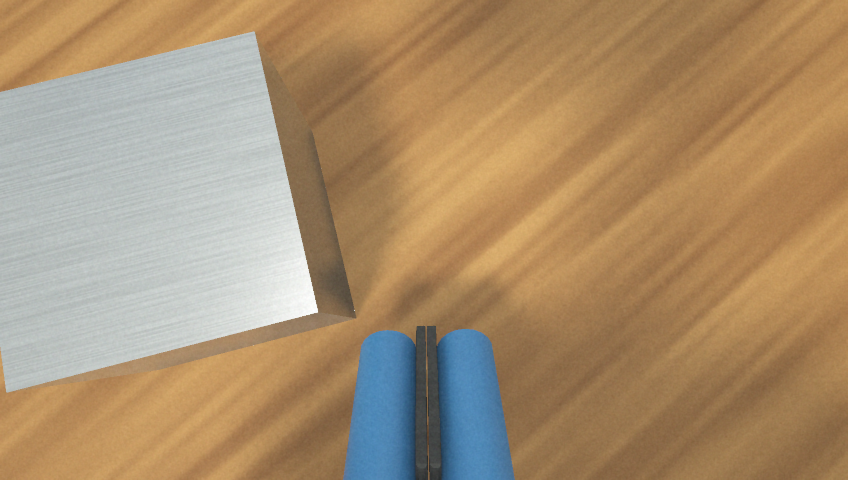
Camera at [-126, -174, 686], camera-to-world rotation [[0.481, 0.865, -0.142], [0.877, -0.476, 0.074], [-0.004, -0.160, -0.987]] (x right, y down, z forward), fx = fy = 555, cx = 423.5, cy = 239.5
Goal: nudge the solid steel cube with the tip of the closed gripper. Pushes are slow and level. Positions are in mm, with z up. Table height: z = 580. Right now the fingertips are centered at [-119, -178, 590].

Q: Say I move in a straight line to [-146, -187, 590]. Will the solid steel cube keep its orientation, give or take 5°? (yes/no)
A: no
